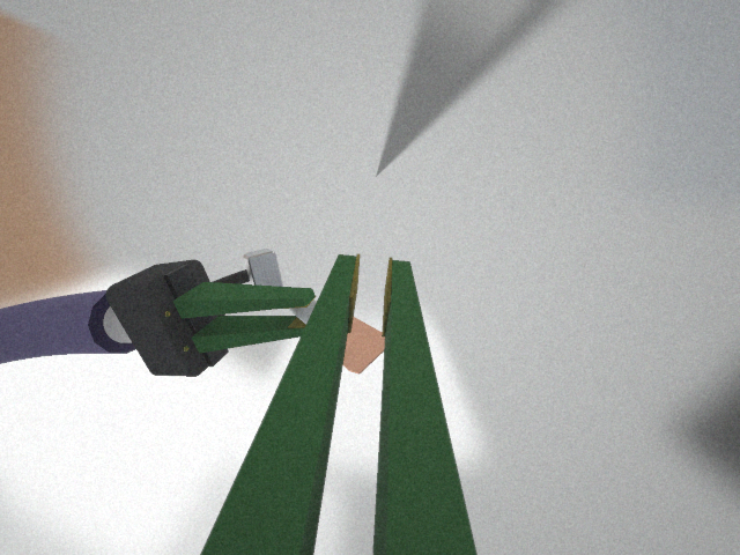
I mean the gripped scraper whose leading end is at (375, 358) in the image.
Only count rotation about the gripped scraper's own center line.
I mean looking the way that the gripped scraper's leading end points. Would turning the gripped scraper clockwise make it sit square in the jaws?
no
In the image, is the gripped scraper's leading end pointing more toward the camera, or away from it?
toward
